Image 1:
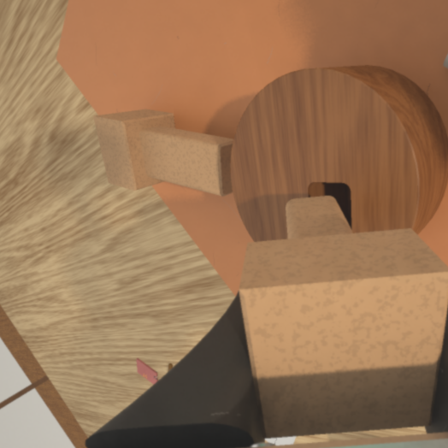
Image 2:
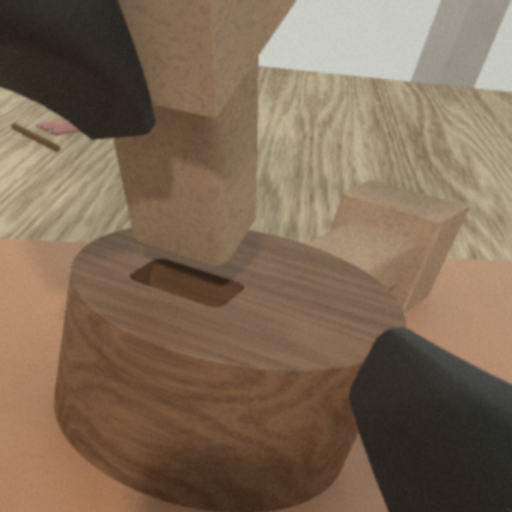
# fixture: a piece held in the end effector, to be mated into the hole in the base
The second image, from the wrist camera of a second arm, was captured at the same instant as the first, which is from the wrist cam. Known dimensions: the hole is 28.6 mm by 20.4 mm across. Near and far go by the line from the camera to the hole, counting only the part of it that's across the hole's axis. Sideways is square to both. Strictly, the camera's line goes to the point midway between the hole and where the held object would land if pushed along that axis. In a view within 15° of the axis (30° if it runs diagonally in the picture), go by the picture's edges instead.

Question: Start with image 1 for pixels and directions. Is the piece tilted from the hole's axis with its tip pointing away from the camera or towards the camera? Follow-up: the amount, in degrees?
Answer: 30° away
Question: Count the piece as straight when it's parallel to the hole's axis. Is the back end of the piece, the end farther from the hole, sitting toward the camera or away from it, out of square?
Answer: Toward the camera
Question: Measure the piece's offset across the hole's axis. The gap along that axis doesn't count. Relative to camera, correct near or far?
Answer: Near
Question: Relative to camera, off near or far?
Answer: Far
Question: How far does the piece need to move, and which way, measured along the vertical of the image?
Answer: 1.4 mm toward the top
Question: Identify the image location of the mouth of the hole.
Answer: [329, 216]
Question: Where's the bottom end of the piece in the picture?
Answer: [312, 231]
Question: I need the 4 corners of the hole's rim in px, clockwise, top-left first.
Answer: [307, 181], [350, 182], [352, 249], [311, 244]
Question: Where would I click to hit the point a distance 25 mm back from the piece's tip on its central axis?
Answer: [318, 254]
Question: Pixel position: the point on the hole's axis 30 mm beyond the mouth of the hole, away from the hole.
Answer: [293, 239]
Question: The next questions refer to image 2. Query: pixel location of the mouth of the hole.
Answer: [186, 281]
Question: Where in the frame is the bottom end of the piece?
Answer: [193, 227]
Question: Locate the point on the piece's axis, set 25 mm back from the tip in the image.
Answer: [186, 161]
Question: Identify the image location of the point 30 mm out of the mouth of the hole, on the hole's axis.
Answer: [211, 176]
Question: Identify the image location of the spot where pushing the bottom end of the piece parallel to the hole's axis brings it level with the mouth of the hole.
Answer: [181, 279]
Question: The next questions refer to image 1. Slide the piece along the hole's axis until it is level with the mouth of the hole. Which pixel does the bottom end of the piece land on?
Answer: [330, 219]
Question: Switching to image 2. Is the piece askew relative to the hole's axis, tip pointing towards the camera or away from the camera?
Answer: Away
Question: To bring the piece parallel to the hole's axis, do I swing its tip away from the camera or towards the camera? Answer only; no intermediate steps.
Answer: Towards
